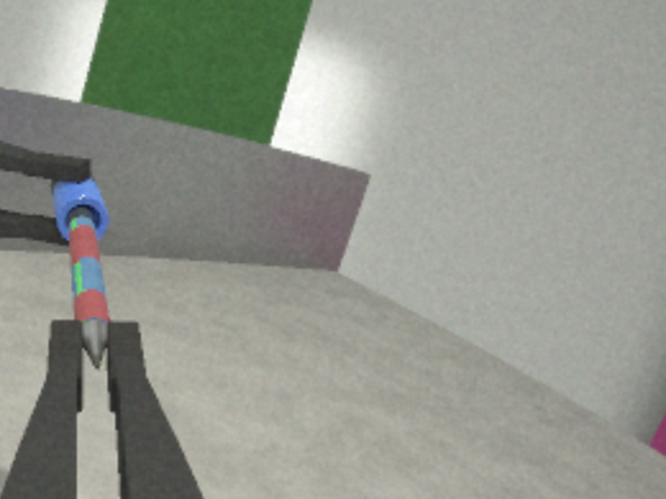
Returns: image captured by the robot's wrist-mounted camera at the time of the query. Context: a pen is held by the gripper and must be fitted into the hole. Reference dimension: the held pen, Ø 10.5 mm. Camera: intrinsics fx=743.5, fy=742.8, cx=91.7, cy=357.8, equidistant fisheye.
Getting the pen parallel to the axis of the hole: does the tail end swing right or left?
Right

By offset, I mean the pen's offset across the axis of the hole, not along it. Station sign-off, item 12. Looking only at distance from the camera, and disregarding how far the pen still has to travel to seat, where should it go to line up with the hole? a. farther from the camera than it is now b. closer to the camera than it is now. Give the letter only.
a

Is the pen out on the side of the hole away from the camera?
No
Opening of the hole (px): (83, 221)
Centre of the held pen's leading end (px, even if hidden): (80, 219)
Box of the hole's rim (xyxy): [65, 204, 101, 237]
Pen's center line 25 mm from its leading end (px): (83, 241)
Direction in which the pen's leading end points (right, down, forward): [-0.05, -0.51, 0.86]

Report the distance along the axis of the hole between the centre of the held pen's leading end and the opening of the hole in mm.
Hard to tell at this size: about 0 to 28 mm. A closer look would help.
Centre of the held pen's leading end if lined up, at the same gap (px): (84, 224)
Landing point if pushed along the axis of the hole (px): (79, 216)
